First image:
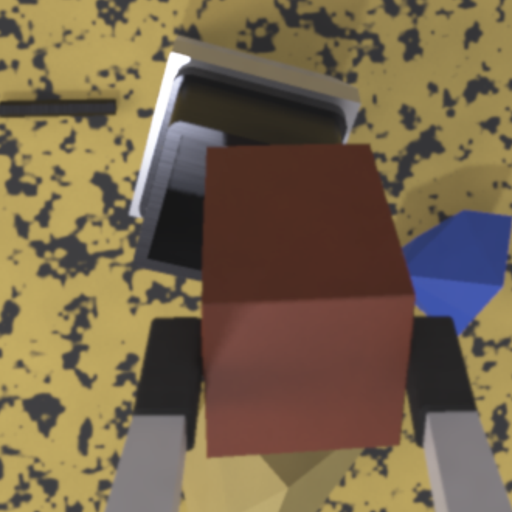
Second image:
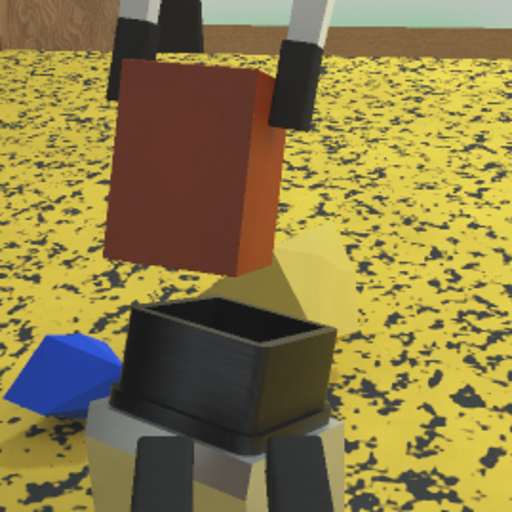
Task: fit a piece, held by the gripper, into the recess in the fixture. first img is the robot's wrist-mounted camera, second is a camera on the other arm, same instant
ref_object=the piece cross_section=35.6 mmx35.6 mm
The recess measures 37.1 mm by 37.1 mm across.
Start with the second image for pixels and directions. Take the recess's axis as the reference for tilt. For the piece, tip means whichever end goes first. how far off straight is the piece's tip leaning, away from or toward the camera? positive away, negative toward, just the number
-2°
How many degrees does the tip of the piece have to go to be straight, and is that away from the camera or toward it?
2°, away from the camera
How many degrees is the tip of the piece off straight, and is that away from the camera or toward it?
2°, toward the camera
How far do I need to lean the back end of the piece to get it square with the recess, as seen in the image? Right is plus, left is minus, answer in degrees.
3°
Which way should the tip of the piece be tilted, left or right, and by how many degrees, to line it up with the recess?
Left, 3 degrees
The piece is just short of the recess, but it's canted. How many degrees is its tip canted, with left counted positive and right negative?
-3°
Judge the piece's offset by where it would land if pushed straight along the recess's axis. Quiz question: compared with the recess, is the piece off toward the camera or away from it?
Toward it
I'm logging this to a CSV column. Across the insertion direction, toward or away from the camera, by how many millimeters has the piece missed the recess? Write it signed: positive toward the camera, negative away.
7.2
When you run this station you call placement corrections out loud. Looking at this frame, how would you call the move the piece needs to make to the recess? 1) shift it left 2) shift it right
2
